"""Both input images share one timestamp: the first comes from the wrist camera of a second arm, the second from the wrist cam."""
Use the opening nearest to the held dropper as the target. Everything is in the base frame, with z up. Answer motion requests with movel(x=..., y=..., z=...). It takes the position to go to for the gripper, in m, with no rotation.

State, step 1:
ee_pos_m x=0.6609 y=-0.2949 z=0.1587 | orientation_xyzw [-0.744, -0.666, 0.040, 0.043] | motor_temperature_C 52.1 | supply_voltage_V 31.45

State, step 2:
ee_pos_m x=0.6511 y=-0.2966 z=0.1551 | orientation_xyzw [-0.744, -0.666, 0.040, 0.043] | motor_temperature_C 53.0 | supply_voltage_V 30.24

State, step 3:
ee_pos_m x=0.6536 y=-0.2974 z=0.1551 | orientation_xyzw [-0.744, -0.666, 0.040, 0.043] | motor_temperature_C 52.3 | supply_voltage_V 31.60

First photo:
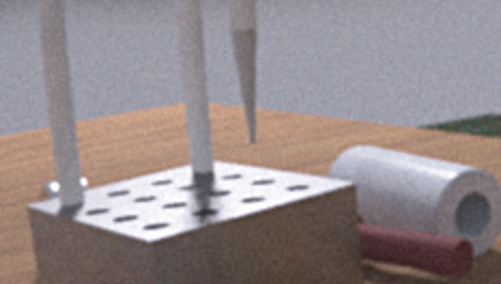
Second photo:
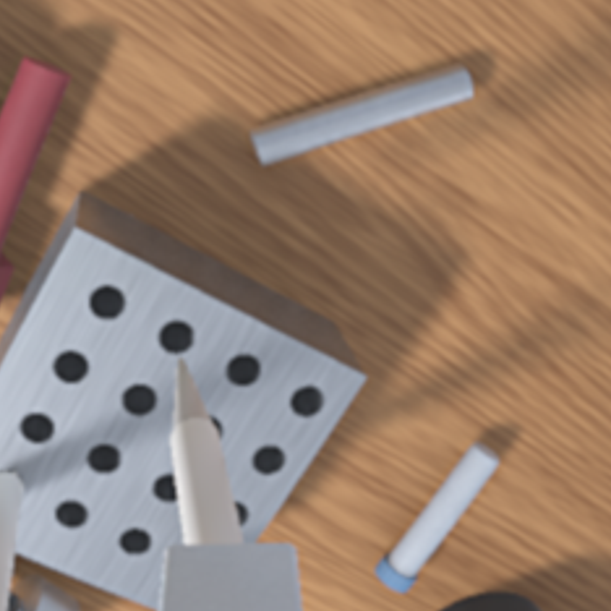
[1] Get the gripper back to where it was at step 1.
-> movel(x=0.6609, y=-0.2949, z=0.1587)

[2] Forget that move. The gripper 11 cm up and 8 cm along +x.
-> movel(x=0.7336, y=-0.2974, z=0.2651)
